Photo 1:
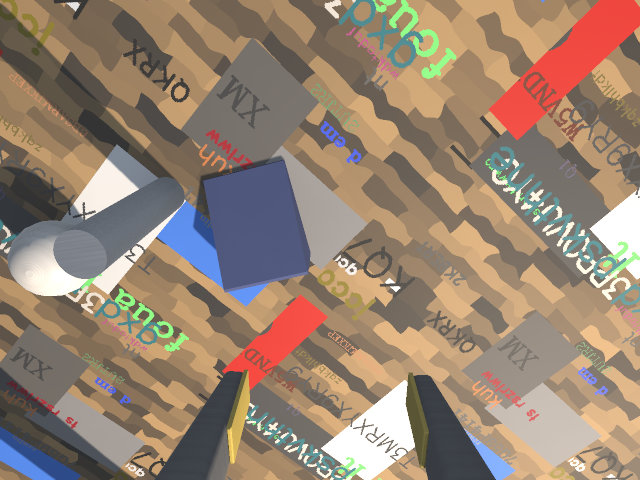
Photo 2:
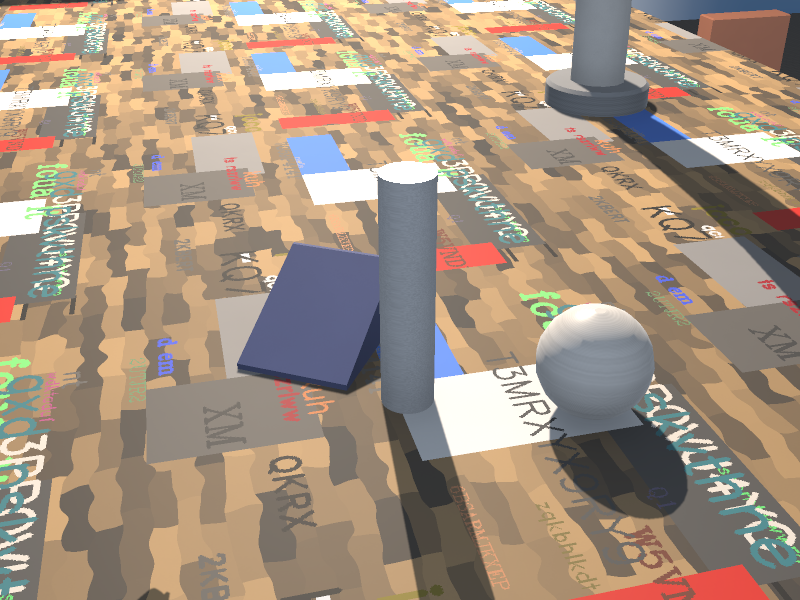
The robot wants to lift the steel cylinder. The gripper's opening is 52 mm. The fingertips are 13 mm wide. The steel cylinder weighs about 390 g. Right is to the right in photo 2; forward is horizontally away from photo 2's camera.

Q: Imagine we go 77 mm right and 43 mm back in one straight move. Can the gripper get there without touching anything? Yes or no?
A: Yes
